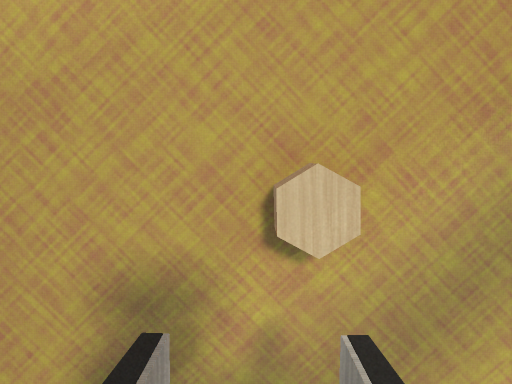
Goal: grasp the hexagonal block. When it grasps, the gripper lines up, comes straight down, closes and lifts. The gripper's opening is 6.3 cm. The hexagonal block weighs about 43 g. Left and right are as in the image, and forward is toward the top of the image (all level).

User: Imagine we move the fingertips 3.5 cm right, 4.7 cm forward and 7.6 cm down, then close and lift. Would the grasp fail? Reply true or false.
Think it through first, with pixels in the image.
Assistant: Open fingertips: (262, 206) and (372, 207)
Their height above the table: 3.8 cm
Way in: clear.
Between the pads: nothing. They close 0.4 cm short of it.
Answer: true
